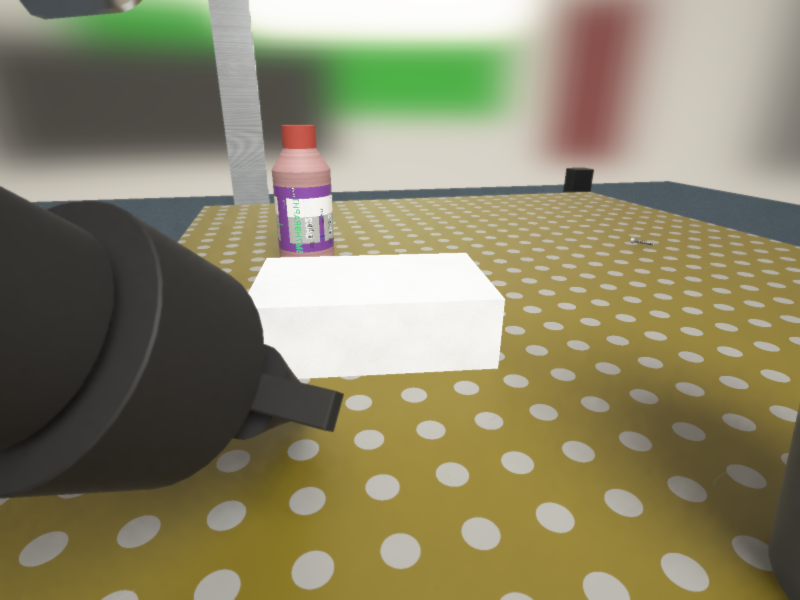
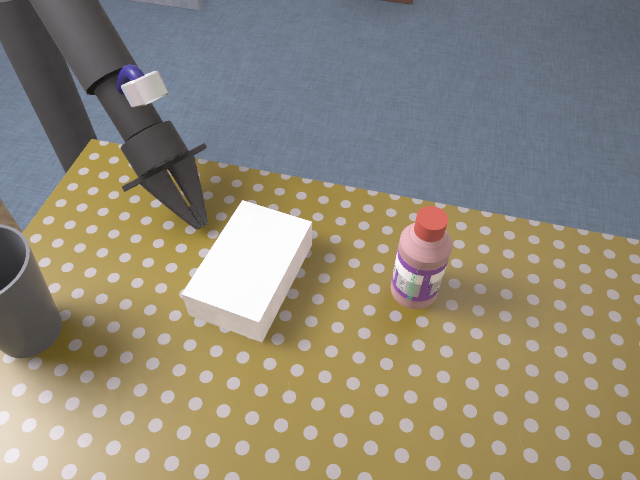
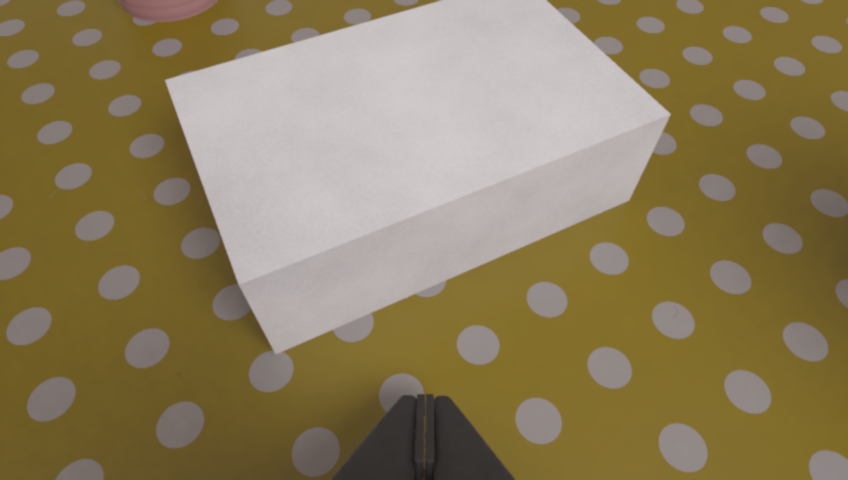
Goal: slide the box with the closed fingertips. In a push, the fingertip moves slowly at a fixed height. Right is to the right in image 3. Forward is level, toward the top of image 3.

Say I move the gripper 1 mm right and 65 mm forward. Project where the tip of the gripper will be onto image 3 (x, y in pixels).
(427, 213)

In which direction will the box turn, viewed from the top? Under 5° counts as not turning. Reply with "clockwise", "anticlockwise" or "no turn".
no turn

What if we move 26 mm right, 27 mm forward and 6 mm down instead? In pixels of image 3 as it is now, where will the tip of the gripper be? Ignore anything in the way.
(511, 326)
